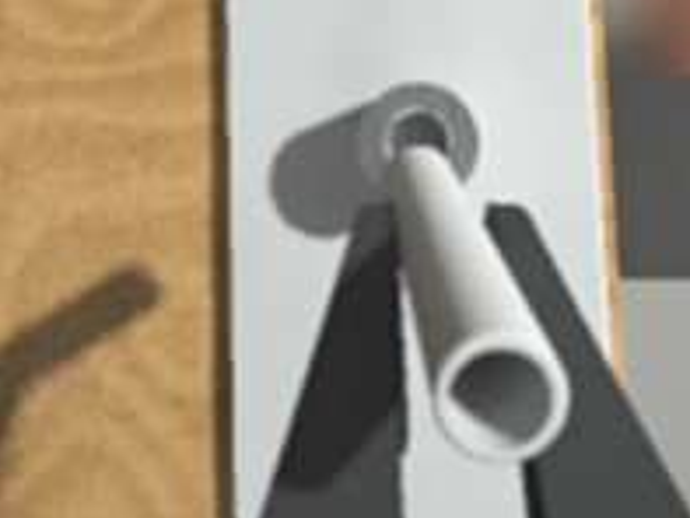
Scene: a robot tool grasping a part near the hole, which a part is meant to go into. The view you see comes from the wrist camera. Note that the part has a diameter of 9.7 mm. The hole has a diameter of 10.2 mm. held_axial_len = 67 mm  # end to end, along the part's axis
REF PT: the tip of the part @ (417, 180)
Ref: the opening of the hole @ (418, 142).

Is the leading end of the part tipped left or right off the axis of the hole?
Left

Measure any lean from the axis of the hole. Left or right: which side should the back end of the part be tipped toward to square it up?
Left
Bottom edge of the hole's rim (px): (418, 173)

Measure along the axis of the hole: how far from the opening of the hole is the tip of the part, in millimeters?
Unclear from nearly end-on: probably 22 to 39 mm. A side view would help.
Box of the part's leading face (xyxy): [383, 146, 451, 214]
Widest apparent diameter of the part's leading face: 69 px
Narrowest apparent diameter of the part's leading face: 68 px
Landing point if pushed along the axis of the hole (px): (418, 172)

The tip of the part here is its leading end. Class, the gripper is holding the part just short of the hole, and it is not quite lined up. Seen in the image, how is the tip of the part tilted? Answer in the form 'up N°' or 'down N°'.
up 10°

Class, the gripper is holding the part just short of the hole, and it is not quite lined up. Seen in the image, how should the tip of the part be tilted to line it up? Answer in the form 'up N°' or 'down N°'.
down 10°
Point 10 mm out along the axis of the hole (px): (418, 143)

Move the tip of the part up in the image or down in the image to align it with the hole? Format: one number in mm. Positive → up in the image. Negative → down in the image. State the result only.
+5.0

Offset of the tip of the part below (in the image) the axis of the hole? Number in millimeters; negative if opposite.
+5.0
